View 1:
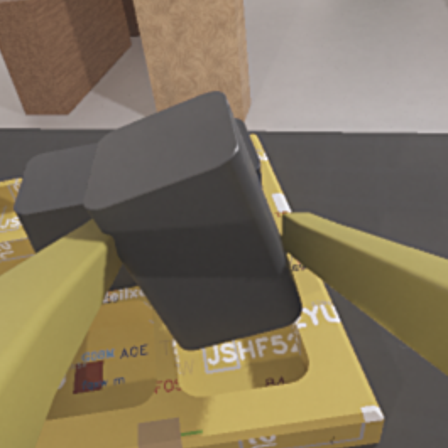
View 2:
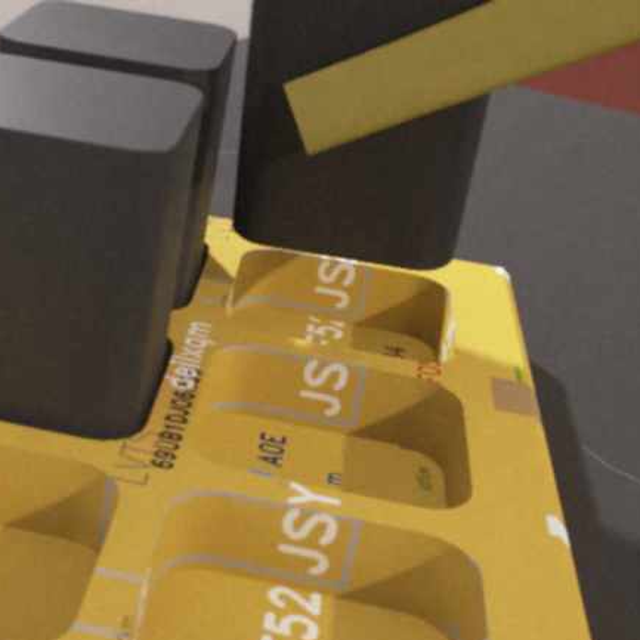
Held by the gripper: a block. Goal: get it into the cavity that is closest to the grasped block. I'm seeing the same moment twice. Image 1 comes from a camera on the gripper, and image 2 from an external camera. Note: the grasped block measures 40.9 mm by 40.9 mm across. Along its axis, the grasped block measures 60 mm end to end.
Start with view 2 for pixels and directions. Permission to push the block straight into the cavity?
No. Tilt the block's upper end 2.6° to the right and 13.6° further from the camera, pivoting on its lower end. Turn it 3.4° anticlockwise, as seen from its upper end. Shift the block 2.6 mm to the right and 1.5 mm nearer to the camera. Then push it straight in.
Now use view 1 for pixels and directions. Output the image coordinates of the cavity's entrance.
x=233, y=332
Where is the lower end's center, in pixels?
x=231, y=288
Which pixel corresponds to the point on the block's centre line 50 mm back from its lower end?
x=172, y=172
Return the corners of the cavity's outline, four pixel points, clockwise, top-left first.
x=168, y=294, x=279, y=275, x=316, y=379, x=178, y=400
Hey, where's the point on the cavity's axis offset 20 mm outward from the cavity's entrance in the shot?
x=228, y=295
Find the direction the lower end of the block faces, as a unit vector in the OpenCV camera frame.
[0.41, 0.75, 0.52]
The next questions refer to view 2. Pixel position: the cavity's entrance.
x=342, y=300
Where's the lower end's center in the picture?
x=350, y=200
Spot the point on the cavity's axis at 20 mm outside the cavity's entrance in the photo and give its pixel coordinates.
x=363, y=206
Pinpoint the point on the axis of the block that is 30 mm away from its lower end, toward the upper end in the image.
x=373, y=57
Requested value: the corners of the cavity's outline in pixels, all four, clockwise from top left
x=245, y=243, x=449, y=280, x=459, y=369, x=220, y=324
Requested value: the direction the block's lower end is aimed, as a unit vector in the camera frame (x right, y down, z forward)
[0.00, 0.77, 0.63]
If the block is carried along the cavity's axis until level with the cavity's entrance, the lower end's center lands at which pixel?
x=330, y=295
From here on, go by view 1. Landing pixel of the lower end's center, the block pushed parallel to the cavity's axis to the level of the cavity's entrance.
x=237, y=325
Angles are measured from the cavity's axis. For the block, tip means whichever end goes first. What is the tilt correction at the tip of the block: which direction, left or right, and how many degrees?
Left, 13.7°
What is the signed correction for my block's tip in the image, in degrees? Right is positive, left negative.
-13.7°
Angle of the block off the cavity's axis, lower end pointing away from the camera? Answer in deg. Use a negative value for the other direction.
-2.3
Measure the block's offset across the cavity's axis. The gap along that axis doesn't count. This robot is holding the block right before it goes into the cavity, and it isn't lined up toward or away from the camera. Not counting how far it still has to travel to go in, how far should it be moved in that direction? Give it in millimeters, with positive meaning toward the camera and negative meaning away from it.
+2.6 mm
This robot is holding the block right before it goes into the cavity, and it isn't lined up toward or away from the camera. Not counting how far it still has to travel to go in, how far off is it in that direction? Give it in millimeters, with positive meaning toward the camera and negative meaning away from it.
-2.6 mm
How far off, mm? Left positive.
-1.4 mm
